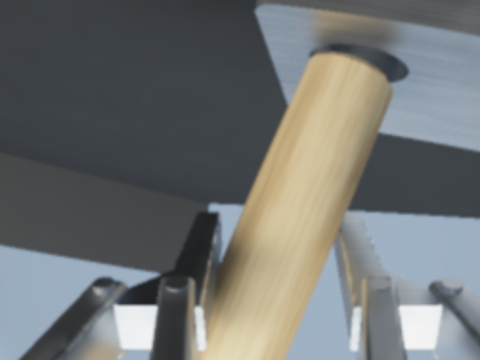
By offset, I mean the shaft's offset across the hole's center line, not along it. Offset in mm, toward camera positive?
3.6 mm
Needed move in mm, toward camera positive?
-3.6 mm
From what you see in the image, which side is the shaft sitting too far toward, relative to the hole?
The left
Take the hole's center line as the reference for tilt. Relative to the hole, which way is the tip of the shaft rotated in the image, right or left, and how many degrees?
Right, 12 degrees
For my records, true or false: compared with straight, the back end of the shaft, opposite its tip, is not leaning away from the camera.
True
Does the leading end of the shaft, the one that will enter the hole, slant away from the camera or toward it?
away
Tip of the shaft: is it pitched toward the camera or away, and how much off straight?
Away, 4°
